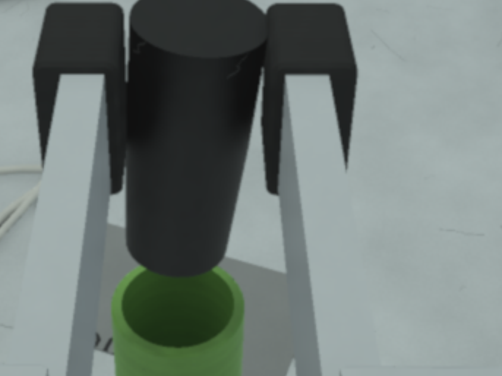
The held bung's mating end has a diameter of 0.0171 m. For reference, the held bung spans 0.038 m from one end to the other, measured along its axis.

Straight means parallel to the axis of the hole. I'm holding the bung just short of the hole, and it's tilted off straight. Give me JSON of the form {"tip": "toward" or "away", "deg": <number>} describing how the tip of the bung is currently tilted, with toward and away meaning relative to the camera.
{"tip": "toward", "deg": 2}

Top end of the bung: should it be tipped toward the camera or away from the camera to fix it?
toward

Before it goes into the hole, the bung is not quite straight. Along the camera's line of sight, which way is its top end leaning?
Away from the camera

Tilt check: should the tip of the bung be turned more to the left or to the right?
right

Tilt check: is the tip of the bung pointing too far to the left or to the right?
left

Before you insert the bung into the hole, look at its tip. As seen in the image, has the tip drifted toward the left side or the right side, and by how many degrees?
The left side, 5 degrees
